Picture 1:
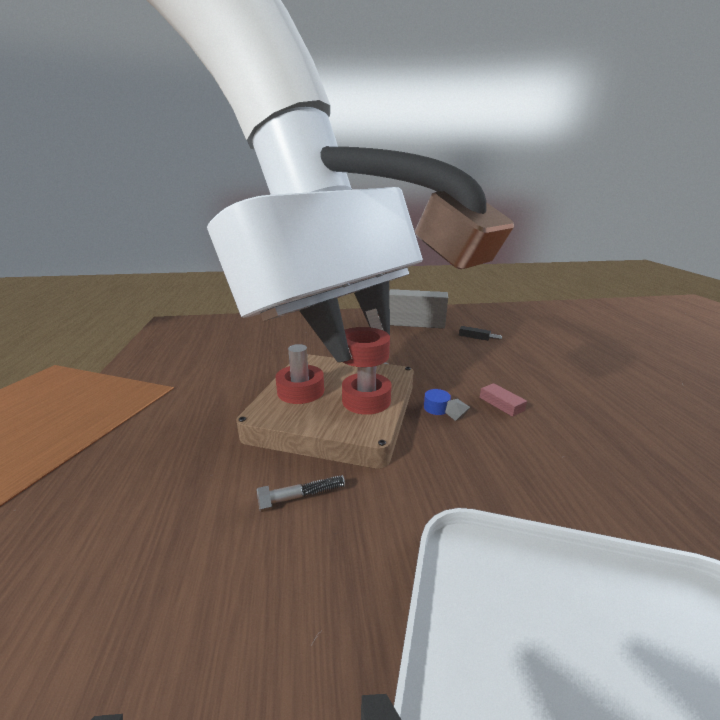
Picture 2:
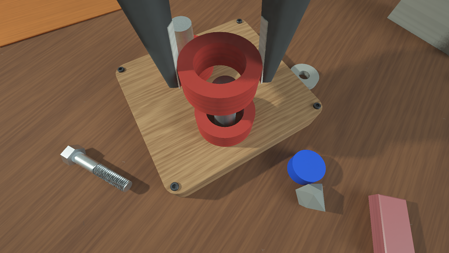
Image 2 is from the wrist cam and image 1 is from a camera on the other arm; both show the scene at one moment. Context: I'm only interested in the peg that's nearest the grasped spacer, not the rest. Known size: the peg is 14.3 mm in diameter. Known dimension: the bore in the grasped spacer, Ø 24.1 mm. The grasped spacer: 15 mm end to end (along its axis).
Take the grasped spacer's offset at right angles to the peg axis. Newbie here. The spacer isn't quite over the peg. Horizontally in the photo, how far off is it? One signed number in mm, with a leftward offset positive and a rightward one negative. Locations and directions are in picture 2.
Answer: +3 mm

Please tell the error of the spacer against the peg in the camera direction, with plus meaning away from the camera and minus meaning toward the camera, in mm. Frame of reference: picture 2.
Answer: +1 mm
